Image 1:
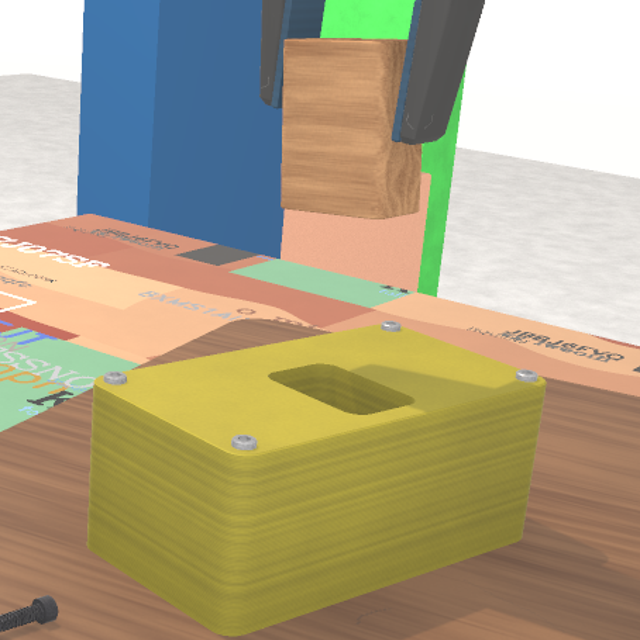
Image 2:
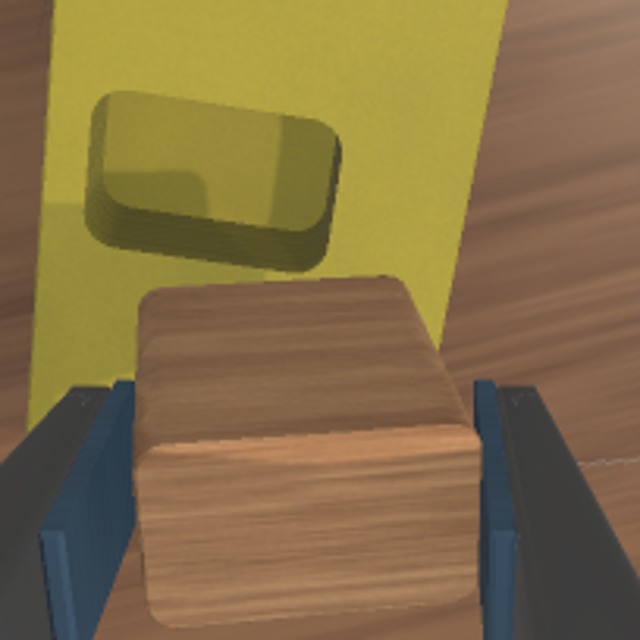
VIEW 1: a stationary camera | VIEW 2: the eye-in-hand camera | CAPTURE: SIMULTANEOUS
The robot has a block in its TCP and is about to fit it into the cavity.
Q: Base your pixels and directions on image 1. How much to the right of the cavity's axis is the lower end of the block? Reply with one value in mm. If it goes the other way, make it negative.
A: -2

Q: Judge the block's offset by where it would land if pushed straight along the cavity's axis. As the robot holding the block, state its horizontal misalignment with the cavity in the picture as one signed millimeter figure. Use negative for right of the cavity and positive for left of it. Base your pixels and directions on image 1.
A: +2 mm

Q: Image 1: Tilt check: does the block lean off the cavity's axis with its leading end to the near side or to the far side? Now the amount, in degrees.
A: 3 degrees to the near side

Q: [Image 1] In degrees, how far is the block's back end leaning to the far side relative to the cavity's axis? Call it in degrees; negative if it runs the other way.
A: 3

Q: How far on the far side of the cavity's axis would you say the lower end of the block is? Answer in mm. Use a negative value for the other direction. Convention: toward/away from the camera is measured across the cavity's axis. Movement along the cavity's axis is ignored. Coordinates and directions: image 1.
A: 13

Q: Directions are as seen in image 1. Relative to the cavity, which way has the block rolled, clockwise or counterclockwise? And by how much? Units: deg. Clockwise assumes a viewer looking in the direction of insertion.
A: 10 degrees counterclockwise
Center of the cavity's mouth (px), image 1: (340, 388)
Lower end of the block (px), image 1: (349, 209)
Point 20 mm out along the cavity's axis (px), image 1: (348, 313)
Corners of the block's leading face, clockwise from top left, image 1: (276, 208), (321, 200), (423, 211), (379, 220)
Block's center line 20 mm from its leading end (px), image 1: (351, 130)
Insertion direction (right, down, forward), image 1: [-0.06, 0.93, 0.35]
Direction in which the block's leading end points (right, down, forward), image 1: [0.00, 0.96, 0.29]
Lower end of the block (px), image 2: (277, 356)
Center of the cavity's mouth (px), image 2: (212, 184)
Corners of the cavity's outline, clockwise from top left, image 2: (93, 84), (347, 124), (323, 277), (81, 243)
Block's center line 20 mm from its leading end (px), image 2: (292, 428)
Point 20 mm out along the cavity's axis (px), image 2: (204, 224)
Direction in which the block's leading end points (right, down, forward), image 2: [-0.17, -0.43, 0.89]
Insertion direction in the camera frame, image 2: [-0.07, -0.43, 0.90]
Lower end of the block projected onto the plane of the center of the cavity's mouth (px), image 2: (281, 246)
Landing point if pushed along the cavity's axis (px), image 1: (332, 371)
